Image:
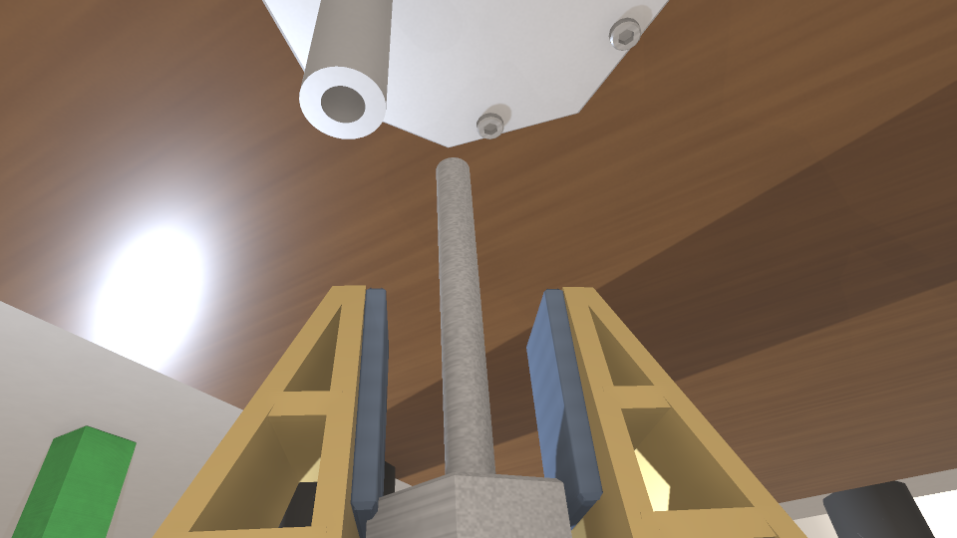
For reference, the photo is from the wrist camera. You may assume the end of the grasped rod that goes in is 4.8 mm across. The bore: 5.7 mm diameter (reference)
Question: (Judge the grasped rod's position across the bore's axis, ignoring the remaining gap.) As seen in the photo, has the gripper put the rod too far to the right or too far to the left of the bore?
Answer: It has put it too far to the right.

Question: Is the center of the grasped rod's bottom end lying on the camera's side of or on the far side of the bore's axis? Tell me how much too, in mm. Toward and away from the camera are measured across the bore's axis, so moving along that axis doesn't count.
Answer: 8 mm to the far side

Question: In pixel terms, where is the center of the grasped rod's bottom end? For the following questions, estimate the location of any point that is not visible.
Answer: (452, 170)

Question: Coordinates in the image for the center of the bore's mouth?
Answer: (343, 104)

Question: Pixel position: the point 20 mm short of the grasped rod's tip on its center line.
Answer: (459, 281)

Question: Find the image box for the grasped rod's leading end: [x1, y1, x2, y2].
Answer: [436, 157, 469, 183]

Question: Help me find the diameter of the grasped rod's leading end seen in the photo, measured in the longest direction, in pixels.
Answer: 33

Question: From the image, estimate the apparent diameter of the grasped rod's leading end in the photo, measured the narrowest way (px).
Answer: 25

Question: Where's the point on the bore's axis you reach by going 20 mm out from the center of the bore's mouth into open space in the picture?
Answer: (327, 213)

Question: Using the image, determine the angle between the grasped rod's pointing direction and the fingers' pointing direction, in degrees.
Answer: 0

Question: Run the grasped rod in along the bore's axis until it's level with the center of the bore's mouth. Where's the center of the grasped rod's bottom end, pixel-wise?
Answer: (452, 156)

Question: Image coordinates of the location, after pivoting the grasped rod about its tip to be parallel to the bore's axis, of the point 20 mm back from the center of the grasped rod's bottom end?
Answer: (459, 281)
